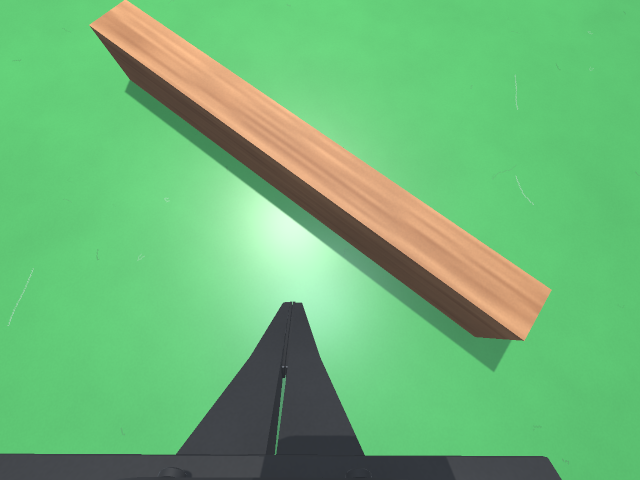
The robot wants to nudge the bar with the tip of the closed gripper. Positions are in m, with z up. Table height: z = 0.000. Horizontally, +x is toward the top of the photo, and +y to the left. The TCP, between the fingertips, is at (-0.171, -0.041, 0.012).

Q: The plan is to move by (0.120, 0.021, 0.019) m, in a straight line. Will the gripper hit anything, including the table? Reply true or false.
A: true
